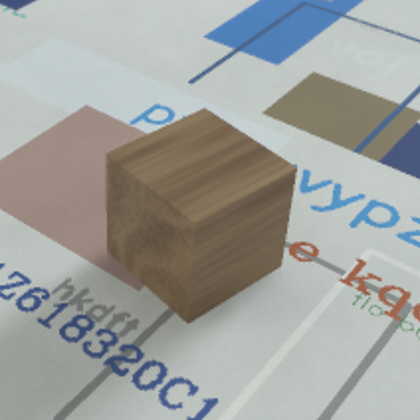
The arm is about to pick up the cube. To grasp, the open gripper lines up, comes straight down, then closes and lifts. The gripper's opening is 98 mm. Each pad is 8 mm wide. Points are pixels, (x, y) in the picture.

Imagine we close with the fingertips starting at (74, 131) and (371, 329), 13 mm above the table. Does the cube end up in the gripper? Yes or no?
Yes
